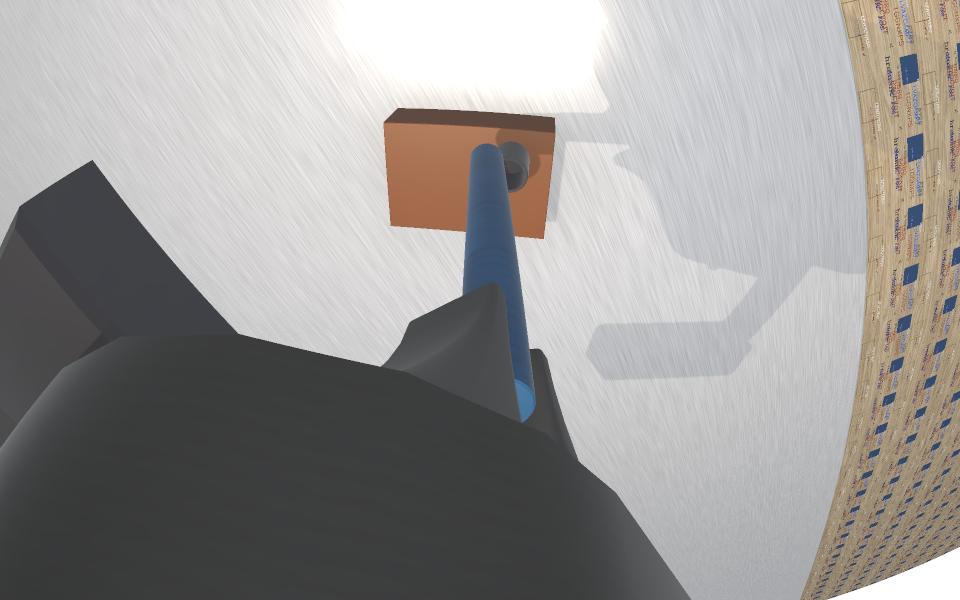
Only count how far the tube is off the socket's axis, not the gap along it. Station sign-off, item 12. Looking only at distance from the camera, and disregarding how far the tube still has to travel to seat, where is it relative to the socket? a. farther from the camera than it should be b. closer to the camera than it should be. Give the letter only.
b
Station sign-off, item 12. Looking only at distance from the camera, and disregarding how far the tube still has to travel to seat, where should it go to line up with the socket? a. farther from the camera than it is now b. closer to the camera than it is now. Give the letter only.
a
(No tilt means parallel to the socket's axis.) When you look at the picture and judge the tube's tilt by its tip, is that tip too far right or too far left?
The tip is too far left.
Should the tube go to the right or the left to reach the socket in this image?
The right
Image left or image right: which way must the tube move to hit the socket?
Image right
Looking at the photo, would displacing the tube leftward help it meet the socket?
No
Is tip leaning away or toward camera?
away
